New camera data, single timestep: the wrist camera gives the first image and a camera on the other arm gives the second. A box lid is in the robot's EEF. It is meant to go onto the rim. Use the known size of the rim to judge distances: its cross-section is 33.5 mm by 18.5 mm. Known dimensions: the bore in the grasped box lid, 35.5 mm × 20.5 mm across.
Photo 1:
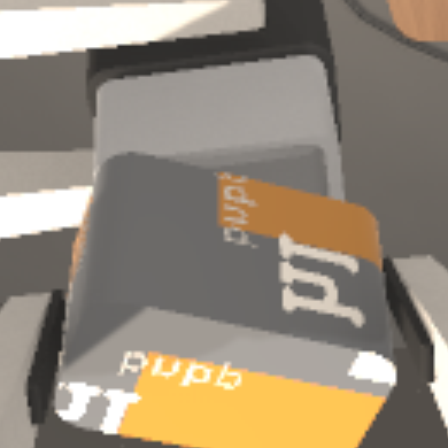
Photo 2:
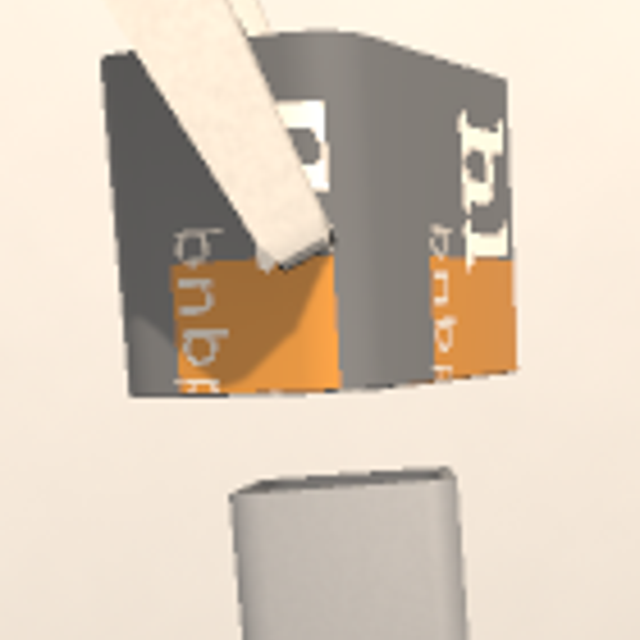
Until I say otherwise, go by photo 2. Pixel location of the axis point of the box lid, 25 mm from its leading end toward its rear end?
(319, 87)
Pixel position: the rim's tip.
(349, 479)
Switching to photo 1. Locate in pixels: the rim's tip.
(223, 202)
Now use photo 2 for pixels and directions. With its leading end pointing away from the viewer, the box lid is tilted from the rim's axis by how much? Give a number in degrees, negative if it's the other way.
3
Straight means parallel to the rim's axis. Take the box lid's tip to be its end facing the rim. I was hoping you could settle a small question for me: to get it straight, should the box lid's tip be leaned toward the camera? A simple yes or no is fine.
Yes
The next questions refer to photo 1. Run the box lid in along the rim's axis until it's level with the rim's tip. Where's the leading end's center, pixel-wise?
(222, 199)
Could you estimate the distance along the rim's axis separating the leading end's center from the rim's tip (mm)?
8 mm
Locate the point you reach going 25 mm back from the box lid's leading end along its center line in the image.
(225, 383)
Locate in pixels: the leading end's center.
(225, 240)
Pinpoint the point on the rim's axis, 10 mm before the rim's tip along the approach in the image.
(226, 250)
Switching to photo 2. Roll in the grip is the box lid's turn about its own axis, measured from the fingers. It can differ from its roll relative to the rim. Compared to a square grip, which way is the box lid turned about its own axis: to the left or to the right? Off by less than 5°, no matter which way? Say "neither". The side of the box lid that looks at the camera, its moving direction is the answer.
left
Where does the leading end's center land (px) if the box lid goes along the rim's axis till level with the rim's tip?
(345, 479)
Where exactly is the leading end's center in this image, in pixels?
(337, 384)
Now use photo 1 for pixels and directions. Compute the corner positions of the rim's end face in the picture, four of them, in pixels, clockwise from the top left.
(88, 165), (338, 133), (347, 235), (116, 266)
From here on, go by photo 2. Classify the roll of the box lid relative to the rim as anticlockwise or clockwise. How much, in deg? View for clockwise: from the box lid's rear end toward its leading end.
clockwise, 25°
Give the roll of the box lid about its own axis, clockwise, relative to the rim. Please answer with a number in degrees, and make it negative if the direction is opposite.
25
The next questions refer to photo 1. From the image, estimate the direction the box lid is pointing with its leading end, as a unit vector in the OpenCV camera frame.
[-0.05, -0.70, 0.71]
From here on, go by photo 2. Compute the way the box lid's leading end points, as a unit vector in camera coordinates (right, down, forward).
[0.04, 0.98, 0.21]
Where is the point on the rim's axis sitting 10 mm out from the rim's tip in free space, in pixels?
(340, 365)
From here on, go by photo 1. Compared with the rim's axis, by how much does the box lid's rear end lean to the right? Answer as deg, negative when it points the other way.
-3
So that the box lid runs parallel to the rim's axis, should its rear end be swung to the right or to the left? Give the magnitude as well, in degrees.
right, 3°
